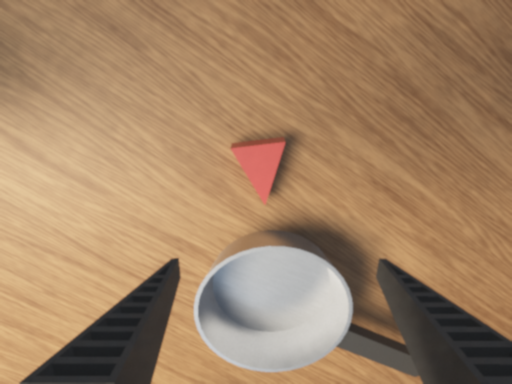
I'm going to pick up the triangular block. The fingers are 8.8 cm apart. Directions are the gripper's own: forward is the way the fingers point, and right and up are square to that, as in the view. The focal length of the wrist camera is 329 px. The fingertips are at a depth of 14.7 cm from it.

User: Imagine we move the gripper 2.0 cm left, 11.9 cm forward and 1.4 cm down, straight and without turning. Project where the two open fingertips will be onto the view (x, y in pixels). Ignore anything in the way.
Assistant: (188, 194) and (298, 194)

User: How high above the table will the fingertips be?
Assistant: 3.3 cm

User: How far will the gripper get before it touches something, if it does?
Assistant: All the way

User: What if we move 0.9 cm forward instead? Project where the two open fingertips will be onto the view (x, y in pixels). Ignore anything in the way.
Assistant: (184, 256) and (371, 257)
